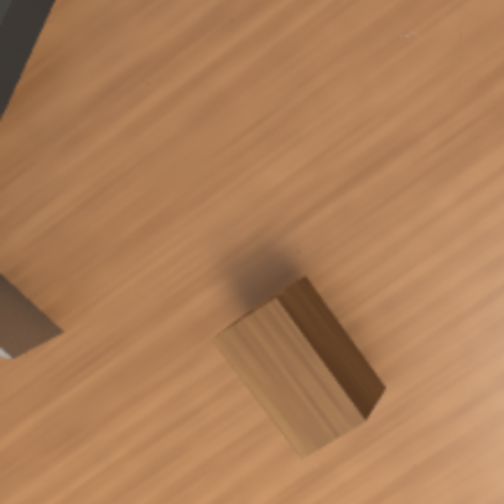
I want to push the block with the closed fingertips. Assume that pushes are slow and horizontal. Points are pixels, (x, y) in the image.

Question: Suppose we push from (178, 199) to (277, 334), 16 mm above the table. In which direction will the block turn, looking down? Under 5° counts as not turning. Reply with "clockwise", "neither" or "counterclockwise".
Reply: neither
